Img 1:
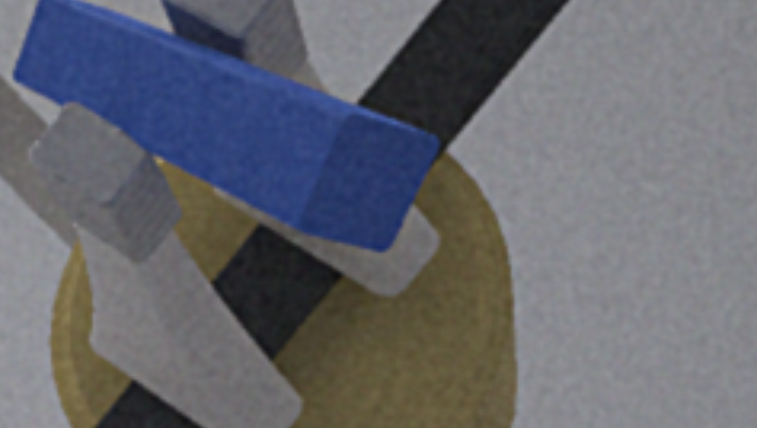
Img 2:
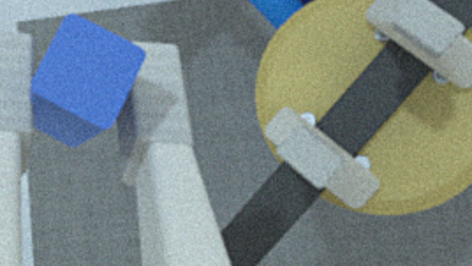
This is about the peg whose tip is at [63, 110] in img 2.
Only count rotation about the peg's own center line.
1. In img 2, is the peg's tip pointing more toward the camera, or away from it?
Away
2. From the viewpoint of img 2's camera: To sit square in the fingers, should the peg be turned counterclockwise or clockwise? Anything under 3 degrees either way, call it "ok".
Counterclockwise
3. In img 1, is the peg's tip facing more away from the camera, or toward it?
Toward
